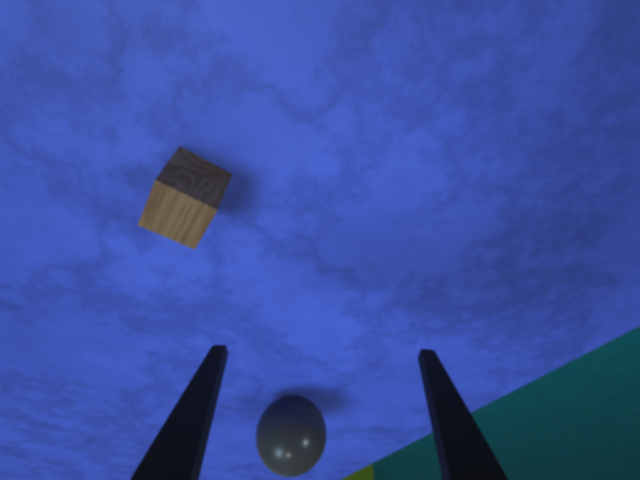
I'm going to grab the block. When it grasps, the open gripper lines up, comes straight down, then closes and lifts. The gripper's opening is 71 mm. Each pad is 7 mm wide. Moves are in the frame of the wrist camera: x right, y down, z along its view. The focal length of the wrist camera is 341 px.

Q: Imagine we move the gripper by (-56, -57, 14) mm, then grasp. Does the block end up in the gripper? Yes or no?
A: Yes

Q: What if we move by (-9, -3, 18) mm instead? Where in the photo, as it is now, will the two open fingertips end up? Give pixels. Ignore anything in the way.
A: (217, 329) and (386, 332)

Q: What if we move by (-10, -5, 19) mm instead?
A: (215, 322) and (381, 325)

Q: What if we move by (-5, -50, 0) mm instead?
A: (212, 213) and (404, 216)
